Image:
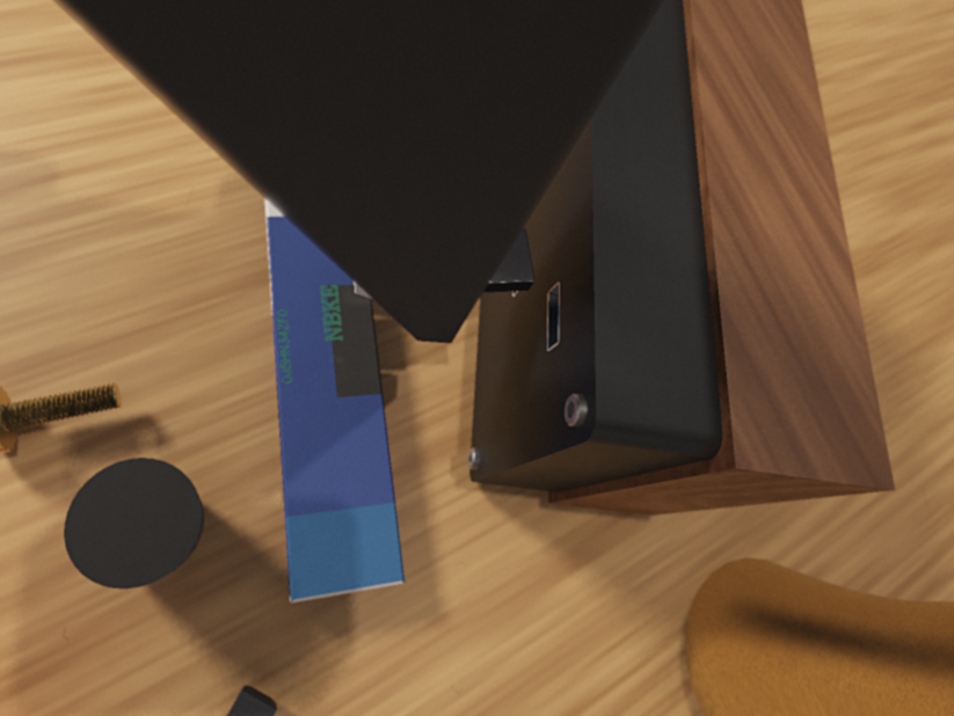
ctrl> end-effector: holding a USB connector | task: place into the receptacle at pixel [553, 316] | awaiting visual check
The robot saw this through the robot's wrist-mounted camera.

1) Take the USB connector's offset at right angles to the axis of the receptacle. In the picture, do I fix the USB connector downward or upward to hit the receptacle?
Fix it downward in the picture.

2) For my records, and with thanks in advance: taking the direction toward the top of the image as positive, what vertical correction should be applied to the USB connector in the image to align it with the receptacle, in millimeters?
-10 mm

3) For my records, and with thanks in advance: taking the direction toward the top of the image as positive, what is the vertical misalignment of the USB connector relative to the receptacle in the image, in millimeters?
+10 mm

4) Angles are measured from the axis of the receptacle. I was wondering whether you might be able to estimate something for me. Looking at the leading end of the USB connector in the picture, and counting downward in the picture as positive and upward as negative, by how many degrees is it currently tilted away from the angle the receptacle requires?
-13°

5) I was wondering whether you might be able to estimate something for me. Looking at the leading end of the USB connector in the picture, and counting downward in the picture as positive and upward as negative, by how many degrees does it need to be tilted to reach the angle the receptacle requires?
+13°

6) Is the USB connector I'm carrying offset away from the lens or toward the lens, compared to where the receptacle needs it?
It's offset away from the lens.

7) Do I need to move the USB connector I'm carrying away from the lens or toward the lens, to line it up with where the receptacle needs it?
I need to move it toward the lens.

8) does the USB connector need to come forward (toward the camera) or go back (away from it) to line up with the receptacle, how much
forward, 5 mm
